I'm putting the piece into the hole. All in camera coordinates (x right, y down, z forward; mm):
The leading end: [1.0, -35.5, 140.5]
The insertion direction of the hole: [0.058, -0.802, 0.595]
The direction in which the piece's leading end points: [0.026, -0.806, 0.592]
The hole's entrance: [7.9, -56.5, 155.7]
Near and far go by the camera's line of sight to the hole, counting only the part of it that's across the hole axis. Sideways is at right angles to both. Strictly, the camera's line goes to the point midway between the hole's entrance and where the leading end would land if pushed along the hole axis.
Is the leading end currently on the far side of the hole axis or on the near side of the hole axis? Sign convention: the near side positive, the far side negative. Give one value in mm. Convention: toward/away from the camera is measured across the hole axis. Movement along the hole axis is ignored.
-0.4

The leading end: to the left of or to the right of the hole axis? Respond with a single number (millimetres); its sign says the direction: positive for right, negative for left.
-5.4

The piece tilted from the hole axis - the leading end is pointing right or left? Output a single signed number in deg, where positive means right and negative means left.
-2
